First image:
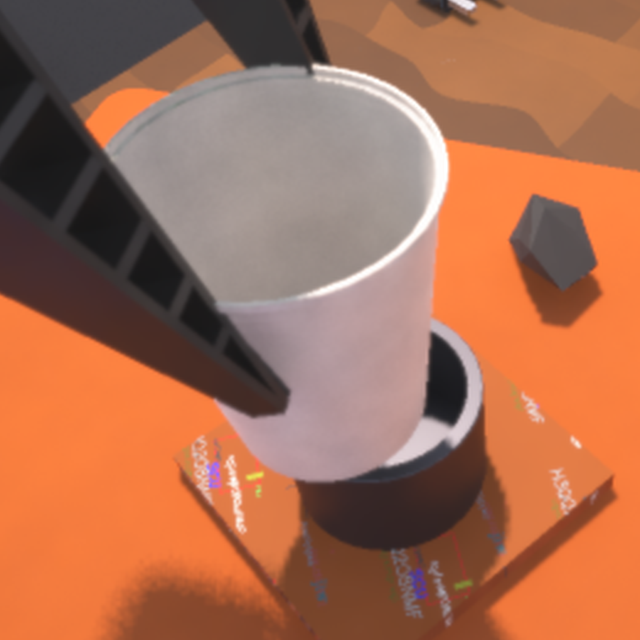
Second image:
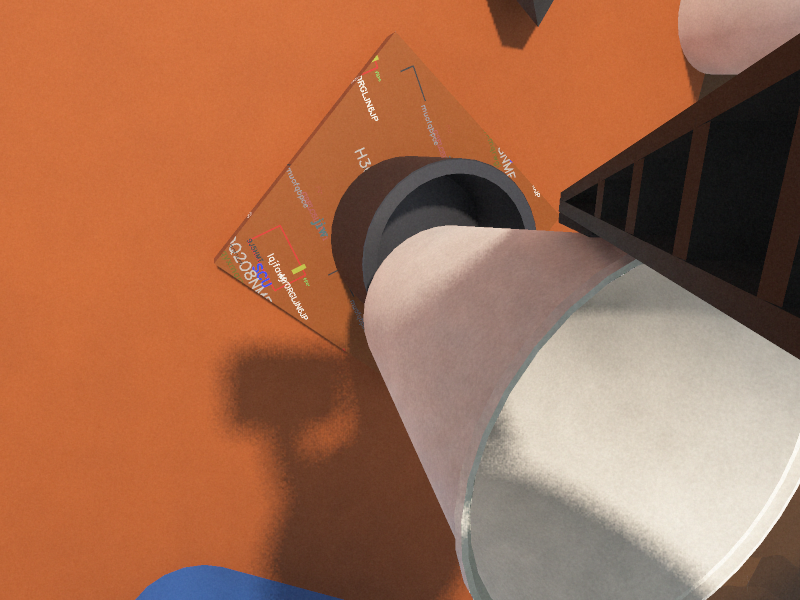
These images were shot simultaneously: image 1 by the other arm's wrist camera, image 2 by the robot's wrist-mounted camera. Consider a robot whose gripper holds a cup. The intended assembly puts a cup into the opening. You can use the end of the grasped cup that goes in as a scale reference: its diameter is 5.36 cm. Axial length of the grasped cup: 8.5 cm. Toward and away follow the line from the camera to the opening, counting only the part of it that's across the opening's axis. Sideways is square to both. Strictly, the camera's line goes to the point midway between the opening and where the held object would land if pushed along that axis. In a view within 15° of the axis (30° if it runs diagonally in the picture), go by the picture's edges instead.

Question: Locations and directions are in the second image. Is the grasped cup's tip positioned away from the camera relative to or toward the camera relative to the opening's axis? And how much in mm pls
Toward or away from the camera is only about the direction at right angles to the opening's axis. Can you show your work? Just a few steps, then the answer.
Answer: The second image: tip at (444, 310), opening at (455, 258)
The first image: tip at (331, 400), opening at (377, 389)
Let g be the gap along the axis, d the offset away from the second image's camera, and s the offset downward in the second image
s ≈ 16.2 mm
In the second image it looks 3.6 mm out along the axis: 0.49 g + 0.87 d - 0.09 s = 3.6
In the first image it looks -0.7 mm out along the axis: 0.59 g - 0.63 d - 0.49 s = -0.7
Solving: g = 11.5 mm, d = -0.7 mm
=> 0.7 mm toward
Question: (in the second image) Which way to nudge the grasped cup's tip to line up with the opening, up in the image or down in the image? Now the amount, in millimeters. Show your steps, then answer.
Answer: Tip at (444, 310), opening at (455, 258)
Gap along the axis ≈ 11.5 mm
Pushed straight in, it lands at (430, 299)
Its miss has a component of 48.3 px down in the image
Scale that way ≈ 2.98 px/mm
Offset = 48.3 / 2.98 = 16.2 mm
=> 16.2 mm up
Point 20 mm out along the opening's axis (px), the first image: (369, 348)
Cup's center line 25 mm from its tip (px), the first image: (317, 346)
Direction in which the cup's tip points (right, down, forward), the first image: [-0.01, 0.60, 0.80]
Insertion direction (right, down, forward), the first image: [-0.01, 0.60, 0.80]
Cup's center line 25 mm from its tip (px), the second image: (484, 337)
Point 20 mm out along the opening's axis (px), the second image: (485, 272)
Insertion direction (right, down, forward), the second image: [-0.35, -0.28, 0.89]
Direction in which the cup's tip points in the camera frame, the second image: [-0.35, -0.28, 0.89]
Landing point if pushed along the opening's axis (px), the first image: (337, 422)
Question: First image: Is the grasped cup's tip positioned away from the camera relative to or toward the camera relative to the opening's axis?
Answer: Toward
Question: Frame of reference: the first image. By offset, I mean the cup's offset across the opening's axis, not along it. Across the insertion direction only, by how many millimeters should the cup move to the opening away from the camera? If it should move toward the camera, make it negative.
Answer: +8.8 mm
